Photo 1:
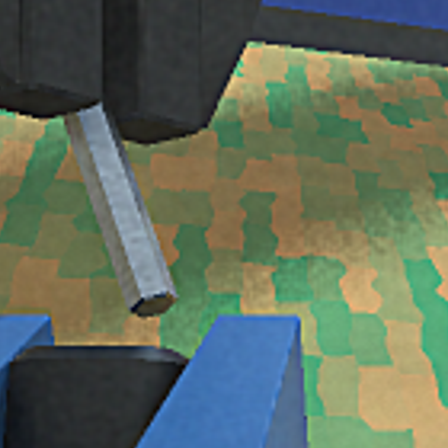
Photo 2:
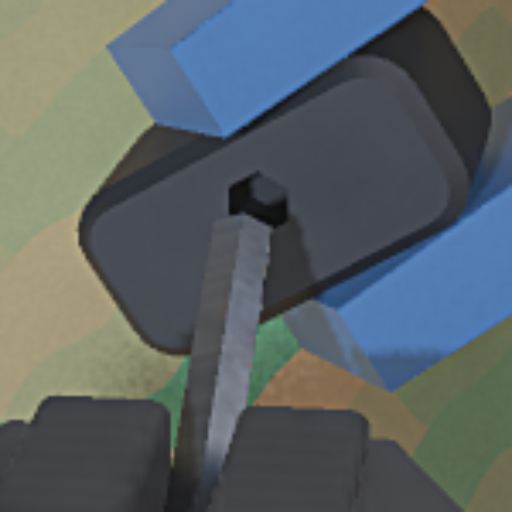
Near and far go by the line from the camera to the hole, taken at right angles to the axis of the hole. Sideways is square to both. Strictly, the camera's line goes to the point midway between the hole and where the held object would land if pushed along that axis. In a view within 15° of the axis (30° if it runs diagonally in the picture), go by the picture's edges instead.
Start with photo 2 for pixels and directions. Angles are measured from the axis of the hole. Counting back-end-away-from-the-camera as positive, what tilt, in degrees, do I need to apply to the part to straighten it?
-19.7 degrees
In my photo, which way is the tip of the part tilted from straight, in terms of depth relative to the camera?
Toward the camera
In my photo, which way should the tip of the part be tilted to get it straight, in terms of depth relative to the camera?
Away from the camera
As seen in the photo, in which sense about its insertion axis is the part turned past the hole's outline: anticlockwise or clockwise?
clockwise
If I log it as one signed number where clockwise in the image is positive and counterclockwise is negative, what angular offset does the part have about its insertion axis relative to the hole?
10.2°
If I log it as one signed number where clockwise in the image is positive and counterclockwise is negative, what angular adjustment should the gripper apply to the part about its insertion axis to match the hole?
-10.2°
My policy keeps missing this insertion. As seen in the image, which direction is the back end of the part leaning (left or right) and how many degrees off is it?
Right, 15.3 degrees
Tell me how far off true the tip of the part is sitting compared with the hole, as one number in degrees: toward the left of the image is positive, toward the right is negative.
15.3°
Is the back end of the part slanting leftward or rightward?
It slants rightward.
